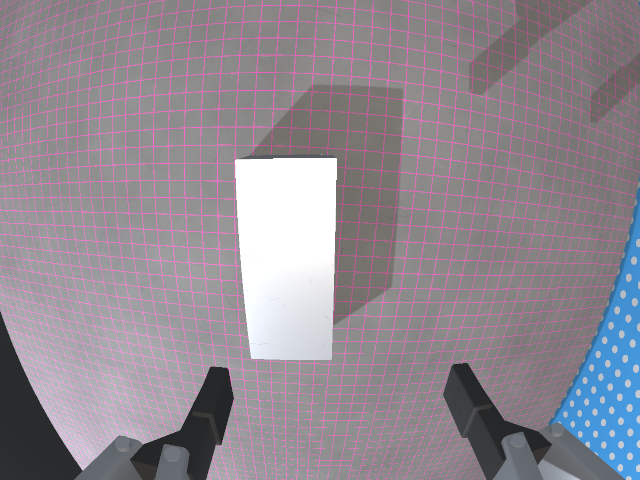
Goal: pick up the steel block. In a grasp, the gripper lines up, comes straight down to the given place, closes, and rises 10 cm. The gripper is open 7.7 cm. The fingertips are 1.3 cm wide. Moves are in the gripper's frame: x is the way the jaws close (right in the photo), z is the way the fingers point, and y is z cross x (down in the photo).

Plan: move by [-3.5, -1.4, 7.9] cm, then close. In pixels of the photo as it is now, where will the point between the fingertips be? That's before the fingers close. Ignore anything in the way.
[267, 263]

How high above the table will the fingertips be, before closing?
2.4 cm

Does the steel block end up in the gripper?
Yes

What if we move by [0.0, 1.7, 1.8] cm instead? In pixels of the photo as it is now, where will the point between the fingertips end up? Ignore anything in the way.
[336, 387]

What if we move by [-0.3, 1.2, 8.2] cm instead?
[326, 304]

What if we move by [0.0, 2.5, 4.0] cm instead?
[333, 368]

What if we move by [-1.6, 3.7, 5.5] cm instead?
[301, 365]
